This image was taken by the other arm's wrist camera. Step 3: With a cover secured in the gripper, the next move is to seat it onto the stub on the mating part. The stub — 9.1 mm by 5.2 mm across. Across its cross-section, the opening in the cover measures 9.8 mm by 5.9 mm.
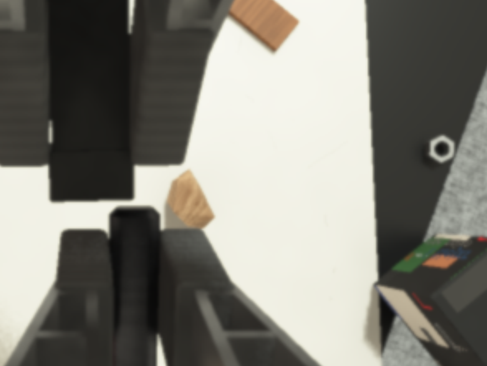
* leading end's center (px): [91, 195]
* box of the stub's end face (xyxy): [116, 205, 153, 208]

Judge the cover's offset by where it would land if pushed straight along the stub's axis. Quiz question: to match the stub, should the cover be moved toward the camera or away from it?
Away from it

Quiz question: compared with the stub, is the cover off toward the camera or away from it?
Toward it

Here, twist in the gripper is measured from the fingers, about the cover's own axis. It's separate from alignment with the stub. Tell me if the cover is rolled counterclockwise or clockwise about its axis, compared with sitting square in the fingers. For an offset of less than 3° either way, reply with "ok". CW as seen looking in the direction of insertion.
ok
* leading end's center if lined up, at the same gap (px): [134, 190]

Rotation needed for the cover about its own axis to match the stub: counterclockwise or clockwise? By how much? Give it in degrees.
clockwise, 1.4°

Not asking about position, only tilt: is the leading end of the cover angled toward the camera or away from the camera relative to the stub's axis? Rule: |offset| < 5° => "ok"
ok
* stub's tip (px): [134, 206]
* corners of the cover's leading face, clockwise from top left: [50, 189], [129, 187], [135, 201], [49, 203]
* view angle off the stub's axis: 77.7°
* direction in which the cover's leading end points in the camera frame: [0.02, 0.96, 0.28]
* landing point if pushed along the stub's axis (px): [91, 211]
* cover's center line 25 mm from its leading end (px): [88, 39]
